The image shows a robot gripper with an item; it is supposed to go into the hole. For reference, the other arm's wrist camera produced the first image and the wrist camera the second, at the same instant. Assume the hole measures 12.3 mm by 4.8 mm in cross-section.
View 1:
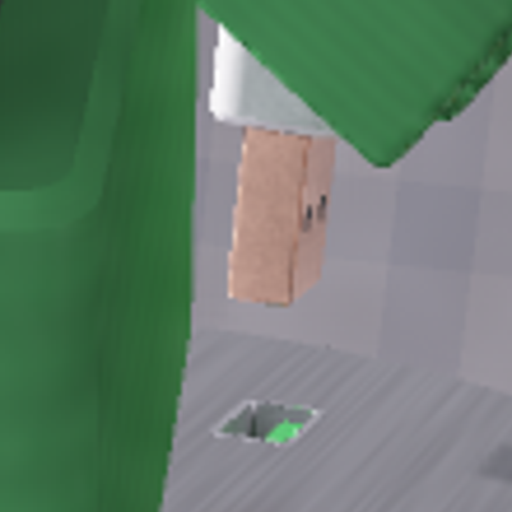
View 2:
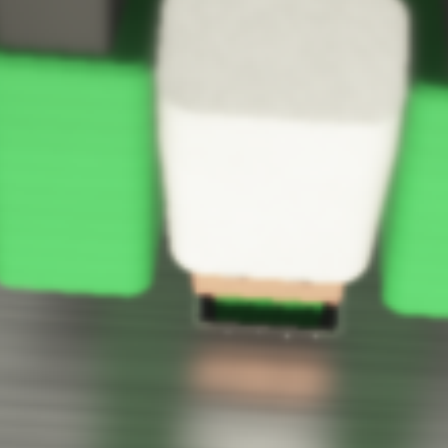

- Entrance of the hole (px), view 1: (268, 422)
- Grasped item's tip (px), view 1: (274, 289)
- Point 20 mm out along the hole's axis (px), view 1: (300, 139)
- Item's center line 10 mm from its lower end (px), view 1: (290, 147)
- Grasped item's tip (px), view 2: (268, 273)
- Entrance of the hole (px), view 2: (269, 301)
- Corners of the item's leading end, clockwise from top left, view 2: (198, 243), (342, 252), (339, 303), (194, 294)
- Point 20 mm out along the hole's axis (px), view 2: (275, 217)
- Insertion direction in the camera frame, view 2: [-0.07, 0.32, 0.95]
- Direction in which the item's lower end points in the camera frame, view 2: [-0.07, 0.32, 0.95]
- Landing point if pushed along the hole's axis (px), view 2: (266, 308)
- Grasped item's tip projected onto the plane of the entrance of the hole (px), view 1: (259, 420)
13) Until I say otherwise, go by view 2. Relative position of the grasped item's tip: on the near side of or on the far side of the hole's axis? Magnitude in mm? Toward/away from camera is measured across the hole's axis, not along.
1 mm to the near side
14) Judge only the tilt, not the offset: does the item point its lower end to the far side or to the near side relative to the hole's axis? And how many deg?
0°
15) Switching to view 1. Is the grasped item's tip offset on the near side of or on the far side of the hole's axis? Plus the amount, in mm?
0 mm
